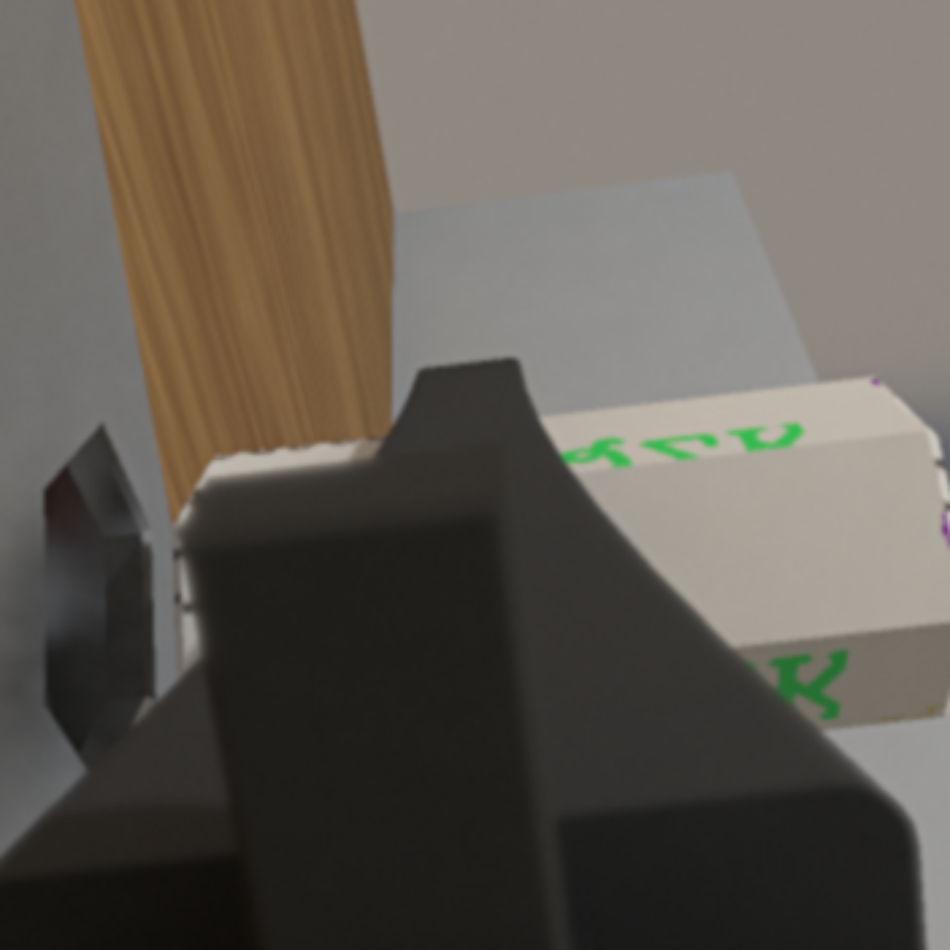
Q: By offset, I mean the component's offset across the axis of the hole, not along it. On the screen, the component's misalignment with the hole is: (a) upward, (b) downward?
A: (b) downward
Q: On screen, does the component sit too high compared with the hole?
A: No
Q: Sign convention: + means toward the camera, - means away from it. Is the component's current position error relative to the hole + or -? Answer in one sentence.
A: The error is -.
